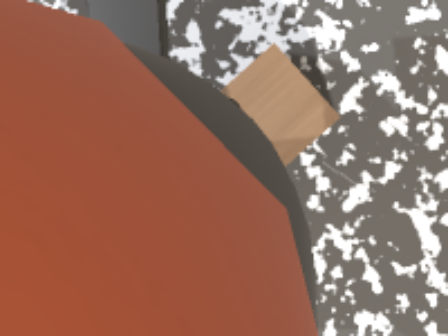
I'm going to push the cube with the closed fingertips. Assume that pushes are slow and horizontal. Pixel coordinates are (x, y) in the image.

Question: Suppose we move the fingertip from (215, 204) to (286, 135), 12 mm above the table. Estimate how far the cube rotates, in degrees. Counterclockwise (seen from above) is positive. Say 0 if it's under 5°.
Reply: 51
